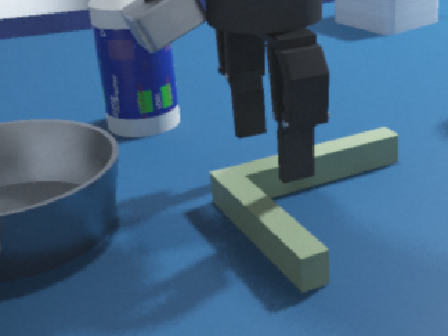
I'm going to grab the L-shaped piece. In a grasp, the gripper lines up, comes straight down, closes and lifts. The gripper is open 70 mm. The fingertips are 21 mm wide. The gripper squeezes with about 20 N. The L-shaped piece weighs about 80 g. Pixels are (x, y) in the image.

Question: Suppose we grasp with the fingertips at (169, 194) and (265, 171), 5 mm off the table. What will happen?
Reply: The fingers miss it, and close on air.
